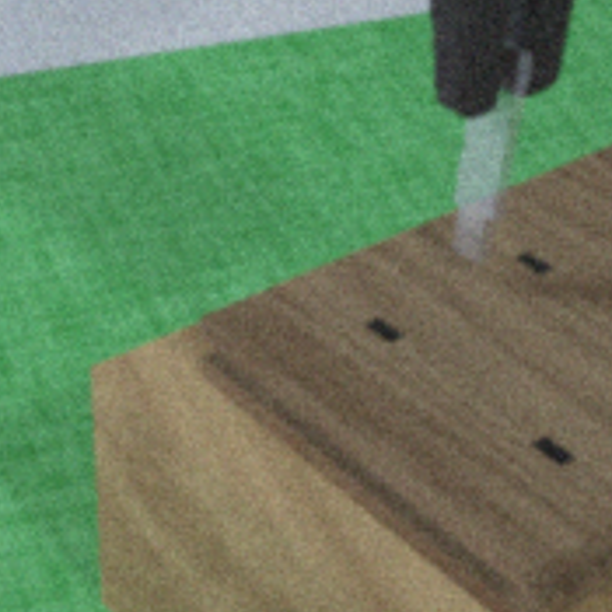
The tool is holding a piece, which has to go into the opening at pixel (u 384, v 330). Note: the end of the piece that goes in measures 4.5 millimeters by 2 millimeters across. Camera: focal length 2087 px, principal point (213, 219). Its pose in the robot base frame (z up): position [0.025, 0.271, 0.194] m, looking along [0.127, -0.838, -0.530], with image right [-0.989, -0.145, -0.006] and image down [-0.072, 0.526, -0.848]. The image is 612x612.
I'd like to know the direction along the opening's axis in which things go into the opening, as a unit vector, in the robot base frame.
[0.00, 0.00, -1.00]
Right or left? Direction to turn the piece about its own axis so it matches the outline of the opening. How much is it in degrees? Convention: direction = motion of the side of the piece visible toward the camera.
Hard to tell from this view: probably between 6.0° left and 32.0° right. A closer look or another angle would help.
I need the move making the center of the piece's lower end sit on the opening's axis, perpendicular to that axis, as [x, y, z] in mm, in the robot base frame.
[9.6, 13.1, 0.0]
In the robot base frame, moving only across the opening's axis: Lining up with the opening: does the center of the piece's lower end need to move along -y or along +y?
+y
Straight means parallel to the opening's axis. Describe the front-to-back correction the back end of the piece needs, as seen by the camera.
Leaning toward the camera
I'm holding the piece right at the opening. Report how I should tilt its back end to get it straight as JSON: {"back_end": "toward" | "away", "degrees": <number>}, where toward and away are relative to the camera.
{"back_end": "toward", "degrees": 11.2}
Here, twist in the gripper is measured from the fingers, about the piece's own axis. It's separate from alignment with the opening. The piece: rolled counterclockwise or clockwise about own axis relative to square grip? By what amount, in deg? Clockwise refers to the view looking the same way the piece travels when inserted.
Unclear from this view: somewhere between 11.0° clockwise and 28.0° counterclockwise. A closer look or another angle would help.
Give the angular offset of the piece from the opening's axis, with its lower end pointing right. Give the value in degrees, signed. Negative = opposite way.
-5.7
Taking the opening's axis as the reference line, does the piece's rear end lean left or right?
Right
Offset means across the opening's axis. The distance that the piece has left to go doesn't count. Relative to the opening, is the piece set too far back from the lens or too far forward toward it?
Too far back from the lens, 12.8 mm.
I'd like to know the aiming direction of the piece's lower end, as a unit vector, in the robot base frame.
[0.09, 0.20, -0.98]
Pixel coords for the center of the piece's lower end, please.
(470, 255)
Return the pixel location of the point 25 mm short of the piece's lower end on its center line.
(503, 64)
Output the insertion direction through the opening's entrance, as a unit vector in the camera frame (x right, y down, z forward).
[0.01, 0.85, 0.53]
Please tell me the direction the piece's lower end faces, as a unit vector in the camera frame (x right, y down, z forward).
[-0.12, 0.92, 0.36]
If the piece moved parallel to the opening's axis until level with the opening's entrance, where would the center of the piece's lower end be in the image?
(469, 277)
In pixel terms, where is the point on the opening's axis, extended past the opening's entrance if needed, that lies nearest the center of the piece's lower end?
(385, 308)
